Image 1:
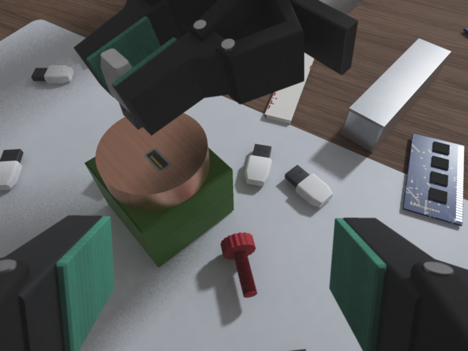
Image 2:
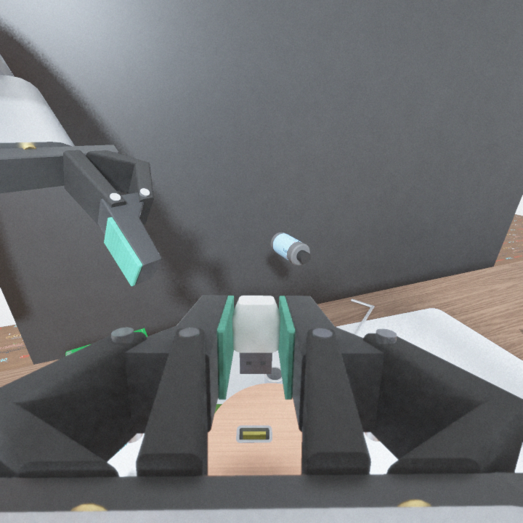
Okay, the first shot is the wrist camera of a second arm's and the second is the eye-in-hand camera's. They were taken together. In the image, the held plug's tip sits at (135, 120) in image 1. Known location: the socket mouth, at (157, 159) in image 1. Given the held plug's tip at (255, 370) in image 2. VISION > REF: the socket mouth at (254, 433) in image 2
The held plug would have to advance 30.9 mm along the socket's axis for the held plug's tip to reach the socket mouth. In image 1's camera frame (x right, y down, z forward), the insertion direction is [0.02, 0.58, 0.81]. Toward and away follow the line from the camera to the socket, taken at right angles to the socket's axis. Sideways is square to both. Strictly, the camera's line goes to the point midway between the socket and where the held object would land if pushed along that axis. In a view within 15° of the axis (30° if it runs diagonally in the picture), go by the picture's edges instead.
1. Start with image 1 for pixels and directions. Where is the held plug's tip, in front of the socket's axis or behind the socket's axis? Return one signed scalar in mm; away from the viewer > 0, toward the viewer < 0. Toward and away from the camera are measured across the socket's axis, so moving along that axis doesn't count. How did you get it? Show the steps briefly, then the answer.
Image 1: lower end at (135, 120), socket at (157, 159)
Image 2: lower end at (255, 370), socket at (254, 433)
Let g be the gap along the axis, d the offset away from image 1's camera, and s the offset to the right in image 1
s ≈ -4.1 mm
In image 1 it looks 18.8 mm out along the axis: 0.64 g + 0.77 d + 0.01 s = 18.8
In image 2 it looks 20.7 mm out along the axis: 0.56 g - 0.29 d - 0.78 s = 20.7
Solving: g = 30.7 mm, d = -1.1 mm
=> -1.1
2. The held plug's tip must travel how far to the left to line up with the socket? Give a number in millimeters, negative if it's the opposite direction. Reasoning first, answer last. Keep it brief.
Lower end at (135, 120), socket at (157, 159)
Gap along the axis ≈ 30.9 mm
Pushed straight in, it lands at (149, 163)
Its miss has a component of 8.5 px to the left
Scale that way ≈ 2.05 px/mm
Offset = 8.5 / 2.05 = 4.1 mm
=> -4.1
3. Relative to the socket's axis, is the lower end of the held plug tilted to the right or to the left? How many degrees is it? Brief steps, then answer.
Lower end at (135, 120)
30 mm back along its center line: (115, 61)
If it were straight, that would be at (115, 61)
The difference has a component of 0.0 px to the right
At about 2.85 px/mm, that's 0.0 / 2.85 = 0.0 mm
Its rear end leans asin(0.0 / 30) = 0° that way
=> 0 degrees
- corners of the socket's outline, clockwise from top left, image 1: (146, 155), (154, 149), (168, 164), (160, 170)
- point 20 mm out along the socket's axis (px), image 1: (149, 132)
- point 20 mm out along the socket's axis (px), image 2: (254, 399)
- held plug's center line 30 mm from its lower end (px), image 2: (256, 303)
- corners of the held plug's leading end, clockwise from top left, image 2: (240, 365), (271, 365), (271, 374), (239, 374)
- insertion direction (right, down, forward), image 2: [-0.02, 0.91, 0.41]
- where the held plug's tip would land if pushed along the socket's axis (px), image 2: (255, 424)
